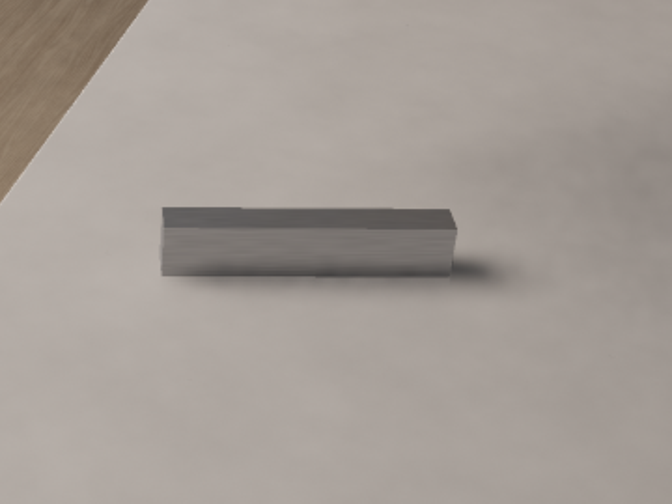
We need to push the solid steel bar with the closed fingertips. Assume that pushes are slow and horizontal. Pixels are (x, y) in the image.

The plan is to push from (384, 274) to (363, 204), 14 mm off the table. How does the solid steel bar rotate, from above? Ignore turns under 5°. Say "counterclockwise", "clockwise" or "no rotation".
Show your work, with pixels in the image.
In the image, it goes mostly up.
The center of mass is at (306, 242).
The push's line passes right of the center of mass.
Pushing up, right of the center of mass, turns it counterclockwise.
Answer: counterclockwise
